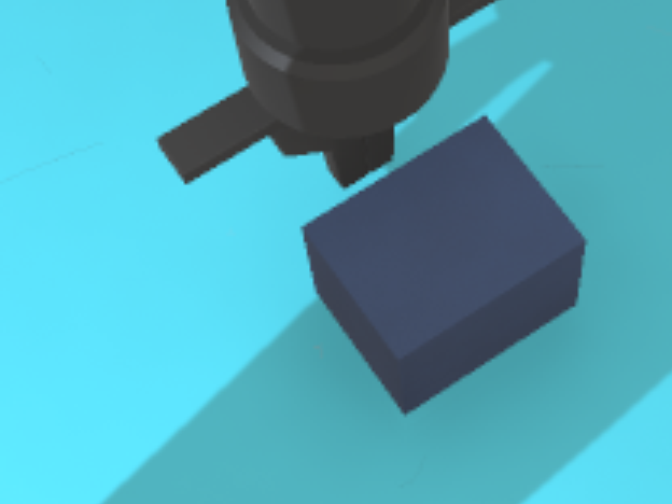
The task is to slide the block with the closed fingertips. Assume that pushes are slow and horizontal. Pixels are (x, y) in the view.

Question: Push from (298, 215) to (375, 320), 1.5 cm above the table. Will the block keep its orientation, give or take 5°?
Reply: No.
